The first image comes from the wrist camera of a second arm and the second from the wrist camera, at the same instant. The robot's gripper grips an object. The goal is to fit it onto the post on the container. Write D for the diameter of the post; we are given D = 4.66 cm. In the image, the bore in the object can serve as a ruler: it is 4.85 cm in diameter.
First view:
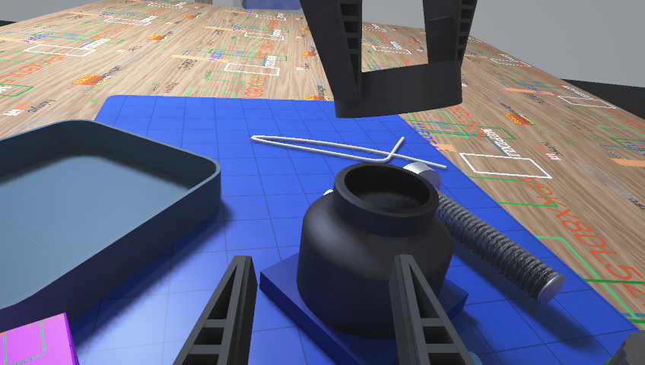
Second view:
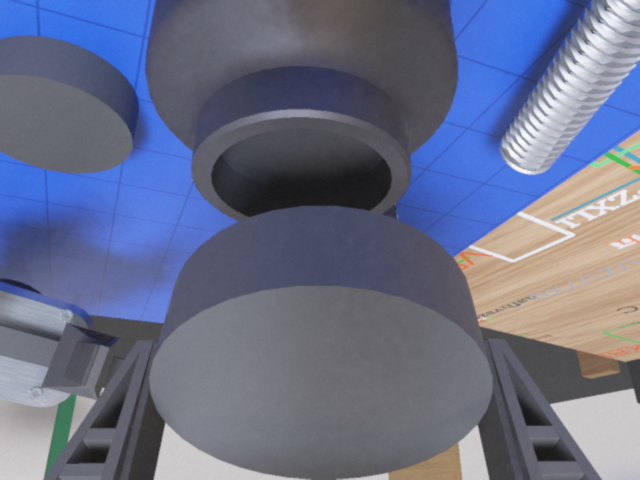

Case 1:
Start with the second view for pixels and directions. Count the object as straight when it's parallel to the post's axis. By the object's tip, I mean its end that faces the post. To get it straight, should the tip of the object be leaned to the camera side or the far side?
Lean it 21° to the camera side.

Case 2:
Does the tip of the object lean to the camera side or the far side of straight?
It leans to the far side, by 21°.

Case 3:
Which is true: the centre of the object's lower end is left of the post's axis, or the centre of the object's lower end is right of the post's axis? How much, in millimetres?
right, 4 mm

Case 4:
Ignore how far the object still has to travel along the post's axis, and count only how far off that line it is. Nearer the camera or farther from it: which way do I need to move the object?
Farther from it.

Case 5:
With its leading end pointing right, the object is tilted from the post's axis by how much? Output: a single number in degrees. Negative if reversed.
+1
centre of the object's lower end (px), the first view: [397, 109]
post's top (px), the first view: [386, 185]
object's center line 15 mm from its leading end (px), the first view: [394, 73]
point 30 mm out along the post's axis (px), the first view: [400, 122]
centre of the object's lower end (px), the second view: [321, 320]
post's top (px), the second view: [301, 184]
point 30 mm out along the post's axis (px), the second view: [300, 319]
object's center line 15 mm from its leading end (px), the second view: [320, 394]
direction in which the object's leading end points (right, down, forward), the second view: [0.01, -0.66, 0.75]
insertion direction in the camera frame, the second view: [0.00, -0.89, 0.45]
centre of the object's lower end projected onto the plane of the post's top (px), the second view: [320, 167]
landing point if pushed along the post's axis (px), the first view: [382, 177]

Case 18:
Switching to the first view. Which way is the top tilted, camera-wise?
Away from the camera.
